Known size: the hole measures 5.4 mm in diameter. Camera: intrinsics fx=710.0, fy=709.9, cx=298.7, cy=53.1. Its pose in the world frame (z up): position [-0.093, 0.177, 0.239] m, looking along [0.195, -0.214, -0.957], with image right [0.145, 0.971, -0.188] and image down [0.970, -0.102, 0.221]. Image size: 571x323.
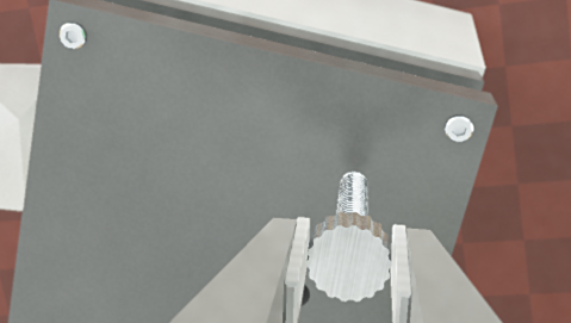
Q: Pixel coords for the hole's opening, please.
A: (296,294)
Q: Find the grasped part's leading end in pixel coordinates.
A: (354,184)
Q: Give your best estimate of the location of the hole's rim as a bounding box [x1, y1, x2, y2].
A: [282, 281, 310, 306]
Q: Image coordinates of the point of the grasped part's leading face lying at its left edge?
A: (340,182)
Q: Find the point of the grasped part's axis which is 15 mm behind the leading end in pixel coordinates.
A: (351,225)
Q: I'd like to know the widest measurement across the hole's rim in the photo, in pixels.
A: 28
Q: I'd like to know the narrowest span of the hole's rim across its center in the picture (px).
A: 24
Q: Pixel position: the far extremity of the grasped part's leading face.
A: (352,196)
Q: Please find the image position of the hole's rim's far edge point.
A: (294,306)
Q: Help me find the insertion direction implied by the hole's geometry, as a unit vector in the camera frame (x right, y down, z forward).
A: [0.10, -0.24, 0.96]
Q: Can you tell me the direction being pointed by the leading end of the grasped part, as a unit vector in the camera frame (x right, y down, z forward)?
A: [0.10, -0.25, 0.96]
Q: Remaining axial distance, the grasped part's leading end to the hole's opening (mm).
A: 5.7 mm
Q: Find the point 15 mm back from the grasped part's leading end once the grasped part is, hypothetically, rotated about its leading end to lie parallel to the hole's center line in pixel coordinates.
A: (351,225)
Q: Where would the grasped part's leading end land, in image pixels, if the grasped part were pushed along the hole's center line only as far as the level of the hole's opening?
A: (354,171)
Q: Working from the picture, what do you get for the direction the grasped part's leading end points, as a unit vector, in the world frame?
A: [-0.04, -0.08, -1.00]
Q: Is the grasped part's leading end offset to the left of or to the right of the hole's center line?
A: Right
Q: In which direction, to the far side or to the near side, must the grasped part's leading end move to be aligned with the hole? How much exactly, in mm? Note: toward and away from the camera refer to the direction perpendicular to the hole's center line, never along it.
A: 27.1 mm to the far side
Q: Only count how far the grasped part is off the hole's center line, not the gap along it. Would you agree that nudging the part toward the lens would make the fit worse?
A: Yes
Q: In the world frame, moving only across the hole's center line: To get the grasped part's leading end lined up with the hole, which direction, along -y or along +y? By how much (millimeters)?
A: 14.6 mm -y
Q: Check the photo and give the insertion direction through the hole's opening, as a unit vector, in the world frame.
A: [-0.03, -0.09, -1.00]
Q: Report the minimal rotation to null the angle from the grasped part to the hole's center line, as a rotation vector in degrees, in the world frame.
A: [0, 0, 0]
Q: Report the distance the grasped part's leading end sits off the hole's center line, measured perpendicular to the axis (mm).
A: 28.2
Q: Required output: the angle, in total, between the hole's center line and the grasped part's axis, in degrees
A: 0
